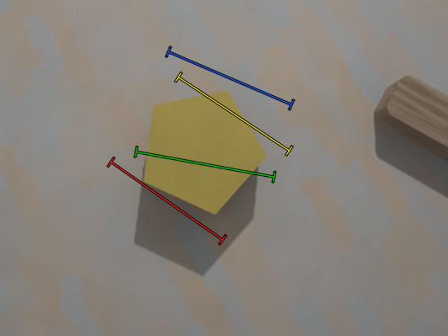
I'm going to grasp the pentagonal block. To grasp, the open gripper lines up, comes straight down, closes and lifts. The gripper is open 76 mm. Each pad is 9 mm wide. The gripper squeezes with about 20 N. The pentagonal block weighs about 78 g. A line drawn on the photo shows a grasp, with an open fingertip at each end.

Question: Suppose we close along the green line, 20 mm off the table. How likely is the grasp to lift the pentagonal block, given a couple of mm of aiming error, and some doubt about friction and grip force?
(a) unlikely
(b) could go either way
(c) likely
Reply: c
